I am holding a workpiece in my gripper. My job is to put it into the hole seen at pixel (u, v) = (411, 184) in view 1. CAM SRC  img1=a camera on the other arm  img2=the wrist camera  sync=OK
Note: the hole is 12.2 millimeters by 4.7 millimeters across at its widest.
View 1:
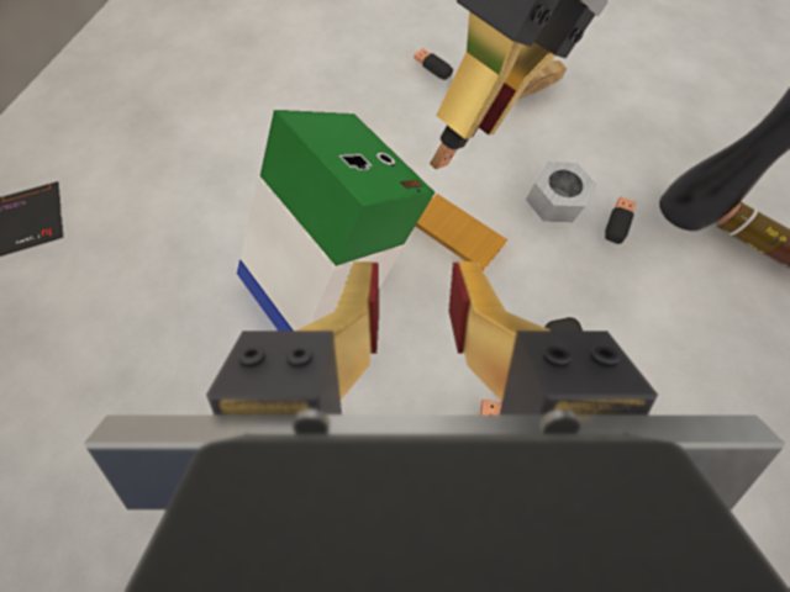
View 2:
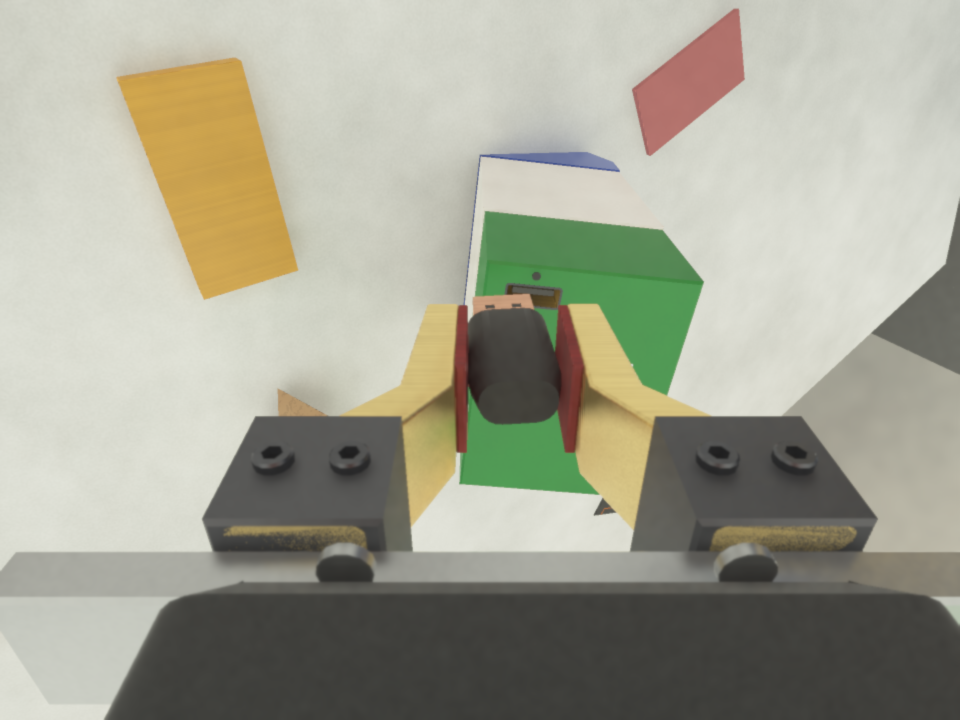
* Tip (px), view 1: (438, 164)
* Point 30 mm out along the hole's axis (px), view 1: (442, 126)
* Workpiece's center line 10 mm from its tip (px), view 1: (449, 146)
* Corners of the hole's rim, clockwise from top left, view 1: (400, 182), (416, 179), (422, 186), (406, 188)
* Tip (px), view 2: (501, 304)
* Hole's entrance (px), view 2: (532, 296)
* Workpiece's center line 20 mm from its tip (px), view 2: (509, 349)
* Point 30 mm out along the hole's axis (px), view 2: (546, 364)
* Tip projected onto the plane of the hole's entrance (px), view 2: (499, 280)
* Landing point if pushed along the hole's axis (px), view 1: (426, 186)
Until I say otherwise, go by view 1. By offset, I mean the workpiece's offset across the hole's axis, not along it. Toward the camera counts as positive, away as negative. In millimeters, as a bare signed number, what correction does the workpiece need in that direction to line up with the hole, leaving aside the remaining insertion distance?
5.7
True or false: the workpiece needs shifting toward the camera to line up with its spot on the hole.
True
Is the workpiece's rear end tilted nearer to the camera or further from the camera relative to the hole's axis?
Nearer
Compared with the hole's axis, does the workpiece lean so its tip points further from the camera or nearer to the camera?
Further
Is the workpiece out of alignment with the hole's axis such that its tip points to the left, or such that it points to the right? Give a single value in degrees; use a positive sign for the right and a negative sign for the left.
-1
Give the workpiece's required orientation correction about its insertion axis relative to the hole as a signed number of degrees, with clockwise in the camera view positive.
9°
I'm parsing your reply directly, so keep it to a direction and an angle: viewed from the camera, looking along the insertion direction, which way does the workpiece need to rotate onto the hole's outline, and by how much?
clockwise 9°
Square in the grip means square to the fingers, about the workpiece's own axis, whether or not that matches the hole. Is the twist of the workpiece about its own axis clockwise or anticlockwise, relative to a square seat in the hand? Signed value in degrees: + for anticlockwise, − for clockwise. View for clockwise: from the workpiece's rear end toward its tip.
2
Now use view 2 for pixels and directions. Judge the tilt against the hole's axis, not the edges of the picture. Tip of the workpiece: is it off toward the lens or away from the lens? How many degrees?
Away from the lens, 2°
